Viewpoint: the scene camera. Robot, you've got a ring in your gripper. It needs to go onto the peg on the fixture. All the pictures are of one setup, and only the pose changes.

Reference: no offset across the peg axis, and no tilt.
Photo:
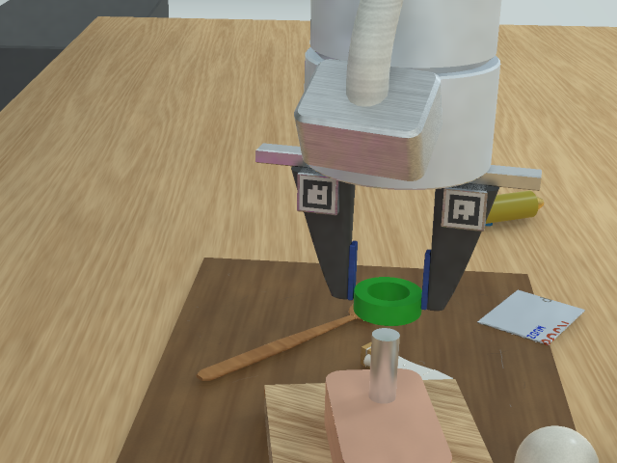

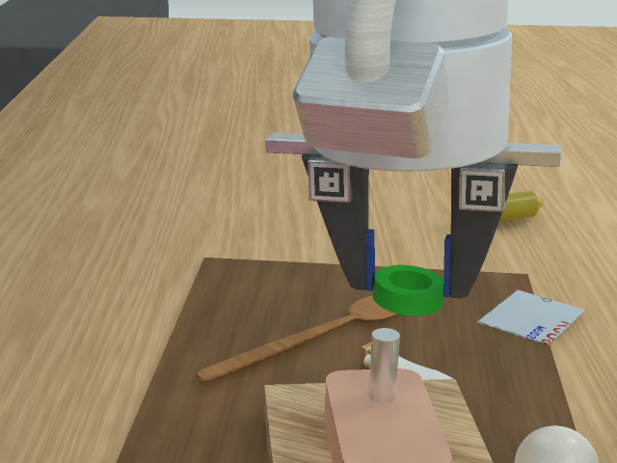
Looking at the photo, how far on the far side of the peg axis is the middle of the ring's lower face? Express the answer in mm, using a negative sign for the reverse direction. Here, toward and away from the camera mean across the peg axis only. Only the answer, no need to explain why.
-10
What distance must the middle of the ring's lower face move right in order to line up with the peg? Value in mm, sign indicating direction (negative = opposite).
-8
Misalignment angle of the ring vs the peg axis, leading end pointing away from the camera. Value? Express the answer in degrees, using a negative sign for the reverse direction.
0
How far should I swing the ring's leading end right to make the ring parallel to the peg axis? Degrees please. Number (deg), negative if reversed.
3
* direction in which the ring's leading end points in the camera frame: [-0.08, 0.92, 0.39]

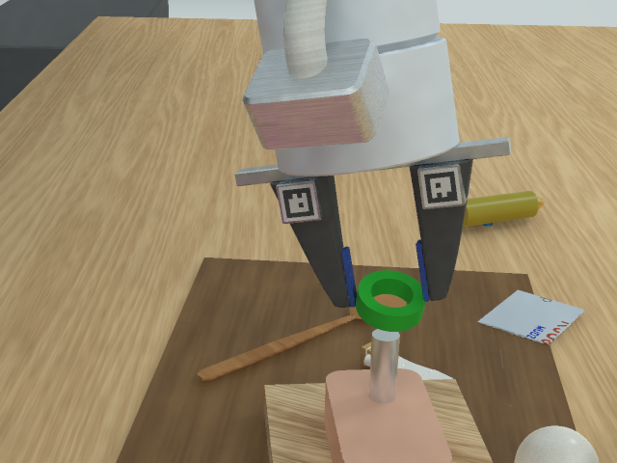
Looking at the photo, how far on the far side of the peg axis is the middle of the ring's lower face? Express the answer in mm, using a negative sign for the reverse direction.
2
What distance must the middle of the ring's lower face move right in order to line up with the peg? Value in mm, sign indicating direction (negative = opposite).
-1
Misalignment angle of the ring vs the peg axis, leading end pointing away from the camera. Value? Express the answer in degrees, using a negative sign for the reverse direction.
16
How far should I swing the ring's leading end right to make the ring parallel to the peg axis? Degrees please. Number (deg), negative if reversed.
5
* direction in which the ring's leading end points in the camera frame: [-0.09, 0.78, 0.62]

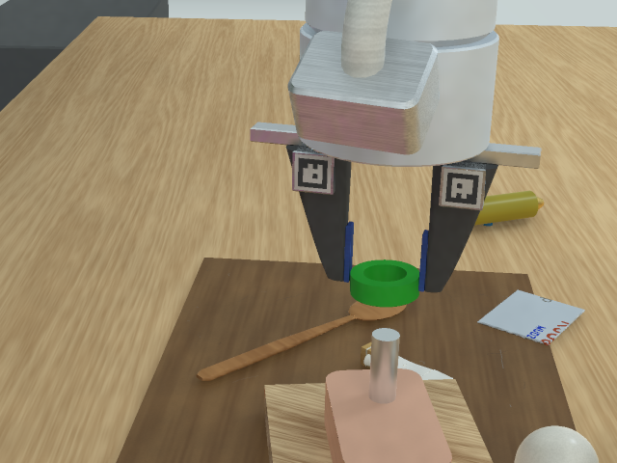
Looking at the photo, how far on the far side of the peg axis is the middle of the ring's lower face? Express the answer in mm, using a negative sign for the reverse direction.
-4
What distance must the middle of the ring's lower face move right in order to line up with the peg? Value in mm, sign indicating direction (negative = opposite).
2
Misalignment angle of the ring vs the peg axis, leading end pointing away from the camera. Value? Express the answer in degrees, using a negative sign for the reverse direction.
-1
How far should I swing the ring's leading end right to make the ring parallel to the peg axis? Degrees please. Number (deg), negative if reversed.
-2
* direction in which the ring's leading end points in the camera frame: [0.01, 0.94, 0.35]

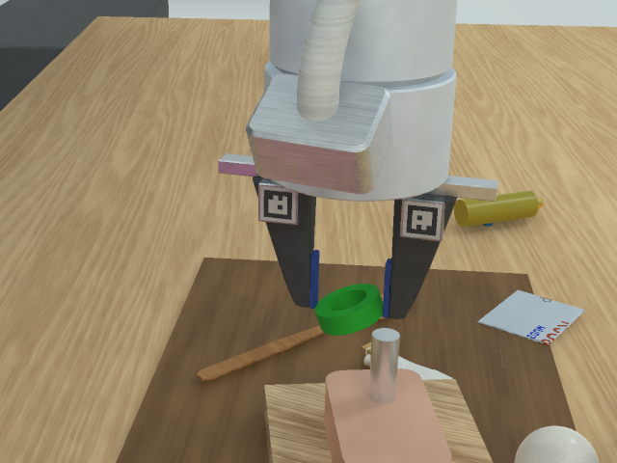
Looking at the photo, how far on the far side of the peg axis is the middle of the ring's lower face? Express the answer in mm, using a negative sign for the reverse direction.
3
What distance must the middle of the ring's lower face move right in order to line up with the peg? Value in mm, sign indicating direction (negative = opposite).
15
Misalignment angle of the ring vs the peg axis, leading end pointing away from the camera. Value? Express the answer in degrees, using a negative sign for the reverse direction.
-1
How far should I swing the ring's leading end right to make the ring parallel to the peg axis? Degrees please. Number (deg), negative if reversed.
-20
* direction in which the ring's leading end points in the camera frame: [0.32, 0.89, 0.32]

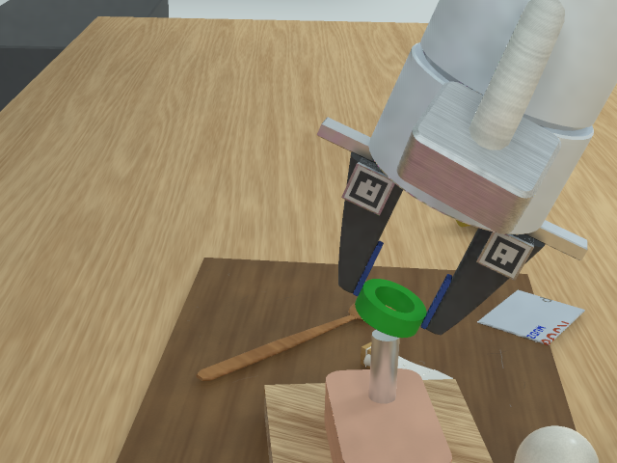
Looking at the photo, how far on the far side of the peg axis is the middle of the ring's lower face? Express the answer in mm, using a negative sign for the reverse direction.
-3
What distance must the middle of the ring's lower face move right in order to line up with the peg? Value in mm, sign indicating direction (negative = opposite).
0
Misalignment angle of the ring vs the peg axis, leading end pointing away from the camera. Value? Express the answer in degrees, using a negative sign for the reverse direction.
4
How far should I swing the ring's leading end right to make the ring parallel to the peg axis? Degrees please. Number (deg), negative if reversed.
21
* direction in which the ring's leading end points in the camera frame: [-0.37, 0.82, 0.44]

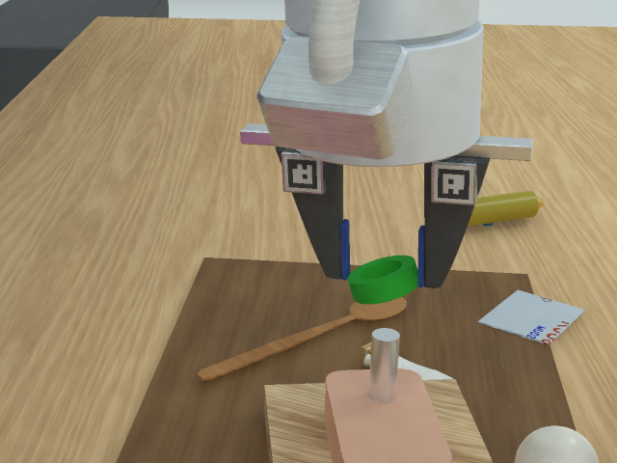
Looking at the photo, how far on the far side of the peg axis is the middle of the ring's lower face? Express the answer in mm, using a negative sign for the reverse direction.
-6
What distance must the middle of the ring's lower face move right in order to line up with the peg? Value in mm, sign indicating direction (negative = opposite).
1
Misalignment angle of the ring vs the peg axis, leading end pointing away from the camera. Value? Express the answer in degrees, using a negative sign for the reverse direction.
-4
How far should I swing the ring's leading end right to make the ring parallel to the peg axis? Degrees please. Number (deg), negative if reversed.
-19
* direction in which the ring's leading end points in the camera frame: [0.29, 0.92, 0.27]

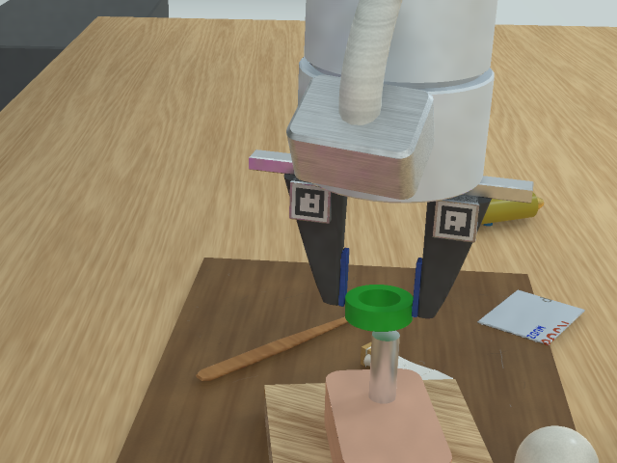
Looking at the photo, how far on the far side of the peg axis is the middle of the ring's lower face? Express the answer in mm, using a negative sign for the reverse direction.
1
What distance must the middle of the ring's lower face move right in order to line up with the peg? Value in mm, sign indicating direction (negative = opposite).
4
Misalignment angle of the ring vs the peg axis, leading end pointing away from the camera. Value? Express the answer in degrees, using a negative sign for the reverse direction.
-2
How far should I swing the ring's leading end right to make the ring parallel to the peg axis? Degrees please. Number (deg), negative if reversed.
-1
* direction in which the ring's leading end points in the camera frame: [-0.01, 0.94, 0.35]
